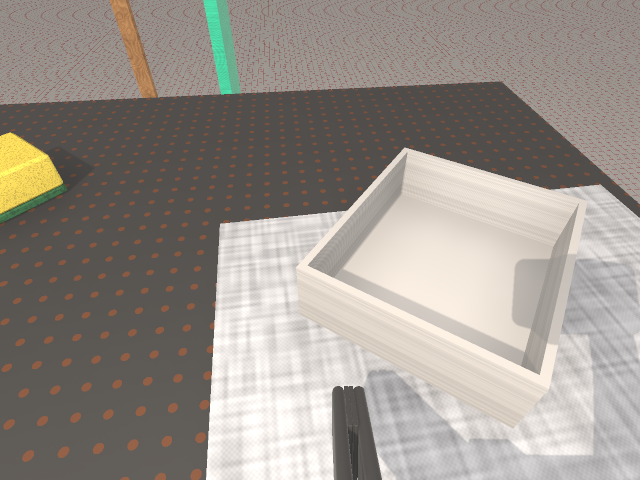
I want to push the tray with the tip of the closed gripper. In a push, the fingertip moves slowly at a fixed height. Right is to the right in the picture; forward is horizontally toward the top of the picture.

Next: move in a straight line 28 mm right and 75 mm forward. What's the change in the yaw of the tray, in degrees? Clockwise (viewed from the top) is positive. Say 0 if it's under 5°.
11

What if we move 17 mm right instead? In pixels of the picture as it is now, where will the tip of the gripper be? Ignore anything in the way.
(390, 410)

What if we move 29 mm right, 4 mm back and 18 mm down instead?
(414, 437)
